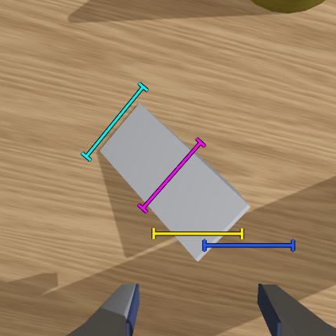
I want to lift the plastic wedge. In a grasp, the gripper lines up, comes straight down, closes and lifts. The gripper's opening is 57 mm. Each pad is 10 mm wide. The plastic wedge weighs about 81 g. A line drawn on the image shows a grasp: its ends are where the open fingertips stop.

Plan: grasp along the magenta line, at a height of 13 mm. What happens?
It's held firmly, and lifts cleanly.
